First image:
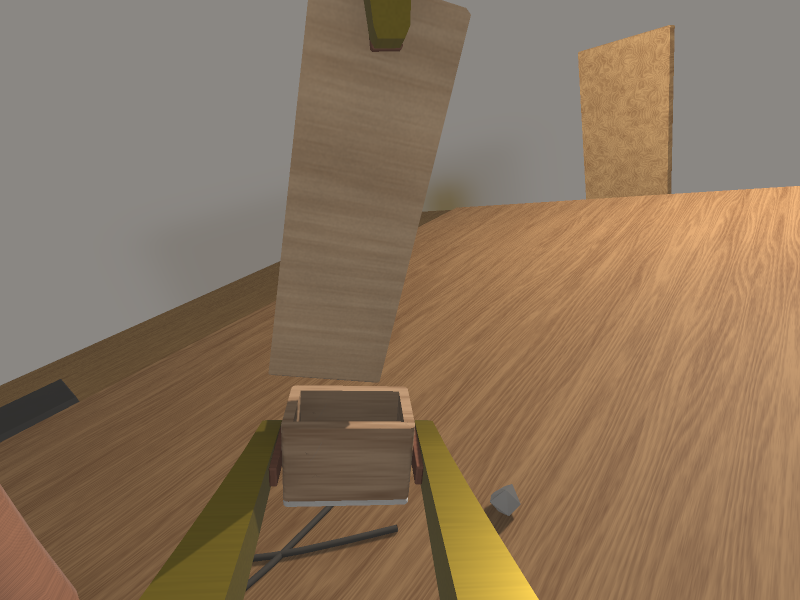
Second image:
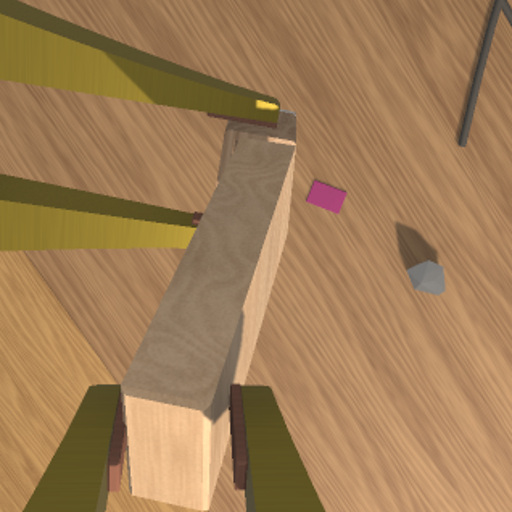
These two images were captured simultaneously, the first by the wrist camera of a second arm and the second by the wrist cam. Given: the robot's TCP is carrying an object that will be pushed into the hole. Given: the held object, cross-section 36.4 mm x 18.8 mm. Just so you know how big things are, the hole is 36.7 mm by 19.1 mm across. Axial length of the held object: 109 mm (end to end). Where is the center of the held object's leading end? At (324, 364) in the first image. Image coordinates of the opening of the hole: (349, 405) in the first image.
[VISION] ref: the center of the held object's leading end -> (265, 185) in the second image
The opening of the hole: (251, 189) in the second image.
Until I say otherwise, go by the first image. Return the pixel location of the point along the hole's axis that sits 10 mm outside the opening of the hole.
(350, 380)
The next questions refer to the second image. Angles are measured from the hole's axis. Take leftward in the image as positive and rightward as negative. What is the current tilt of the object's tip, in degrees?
-8°
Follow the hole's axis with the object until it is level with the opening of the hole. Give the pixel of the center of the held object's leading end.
(267, 169)
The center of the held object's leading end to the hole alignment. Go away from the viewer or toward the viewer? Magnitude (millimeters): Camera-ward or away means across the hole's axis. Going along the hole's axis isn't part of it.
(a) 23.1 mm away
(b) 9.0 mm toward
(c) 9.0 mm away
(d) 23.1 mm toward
c
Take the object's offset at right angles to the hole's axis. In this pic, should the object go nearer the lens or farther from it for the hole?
Farther
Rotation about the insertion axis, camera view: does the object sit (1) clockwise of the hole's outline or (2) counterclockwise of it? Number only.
2
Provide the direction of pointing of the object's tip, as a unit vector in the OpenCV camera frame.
[0.19, -0.53, 0.83]
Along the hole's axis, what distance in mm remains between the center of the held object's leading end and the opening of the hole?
13.8 mm
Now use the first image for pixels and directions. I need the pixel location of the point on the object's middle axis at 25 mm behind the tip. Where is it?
(335, 301)
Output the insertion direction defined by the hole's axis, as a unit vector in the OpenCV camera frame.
[-0.07, 0.94, 0.33]
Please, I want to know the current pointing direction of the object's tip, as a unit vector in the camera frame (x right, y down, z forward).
[-0.22, 0.88, 0.42]
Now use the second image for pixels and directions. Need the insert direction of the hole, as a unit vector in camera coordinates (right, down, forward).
[0.04, -0.43, 0.90]
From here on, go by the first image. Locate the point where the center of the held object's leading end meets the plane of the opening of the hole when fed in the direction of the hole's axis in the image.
(324, 398)
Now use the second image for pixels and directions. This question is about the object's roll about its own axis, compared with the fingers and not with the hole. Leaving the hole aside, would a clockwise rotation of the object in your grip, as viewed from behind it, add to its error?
No
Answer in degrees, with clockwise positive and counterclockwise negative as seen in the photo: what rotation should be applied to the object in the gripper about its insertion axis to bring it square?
+2°
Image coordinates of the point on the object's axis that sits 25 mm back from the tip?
(250, 227)
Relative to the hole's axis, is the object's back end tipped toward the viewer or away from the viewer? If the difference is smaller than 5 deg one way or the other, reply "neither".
Away
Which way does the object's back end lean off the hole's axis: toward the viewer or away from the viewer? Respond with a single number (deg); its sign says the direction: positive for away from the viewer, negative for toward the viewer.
8
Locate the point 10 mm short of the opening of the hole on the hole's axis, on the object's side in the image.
(249, 201)
